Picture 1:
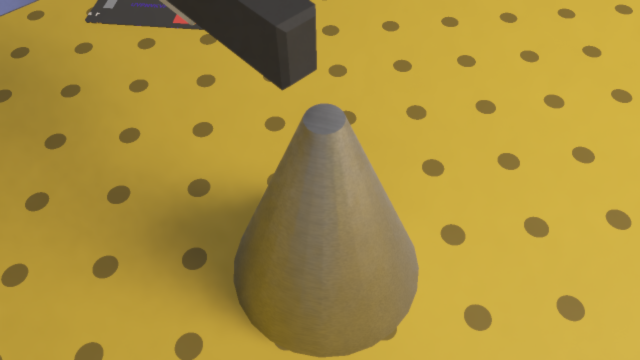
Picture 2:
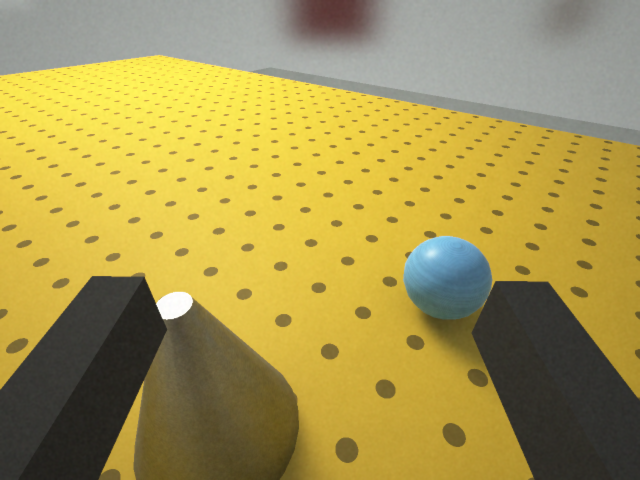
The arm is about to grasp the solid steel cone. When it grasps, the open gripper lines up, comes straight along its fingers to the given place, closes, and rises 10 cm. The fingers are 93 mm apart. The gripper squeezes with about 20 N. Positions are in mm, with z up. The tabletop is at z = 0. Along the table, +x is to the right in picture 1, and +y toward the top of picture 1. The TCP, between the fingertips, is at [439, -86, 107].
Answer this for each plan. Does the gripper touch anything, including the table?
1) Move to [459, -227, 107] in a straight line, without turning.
No.
